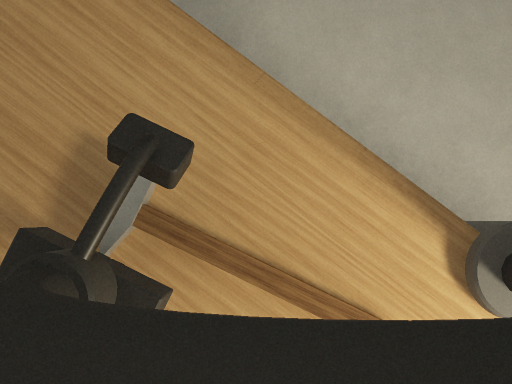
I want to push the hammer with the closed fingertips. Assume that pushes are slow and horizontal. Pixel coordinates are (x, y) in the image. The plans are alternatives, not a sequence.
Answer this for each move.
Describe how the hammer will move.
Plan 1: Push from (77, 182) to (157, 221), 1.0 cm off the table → It slides along with almost no turn.
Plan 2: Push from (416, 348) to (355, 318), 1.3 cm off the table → It slides along with almost no turn.
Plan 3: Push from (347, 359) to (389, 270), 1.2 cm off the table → It slides, and turns counterclockwise by about 20° (seen from above).
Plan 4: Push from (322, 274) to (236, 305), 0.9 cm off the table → It slides, and turns clockwise by about 25° (seen from above).
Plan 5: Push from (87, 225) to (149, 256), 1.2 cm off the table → It slides, and turns counterclockwise by about 40° (seen from above).
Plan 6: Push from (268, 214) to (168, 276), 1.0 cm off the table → It slides, and turns clockwise by about 40° (seen from above).
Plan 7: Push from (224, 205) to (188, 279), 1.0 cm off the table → It slides, and turns clockwise by about 35° (seen from above).
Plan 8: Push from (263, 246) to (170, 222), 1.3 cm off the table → It slides, and turns clockwise by about 15° (seen from above).
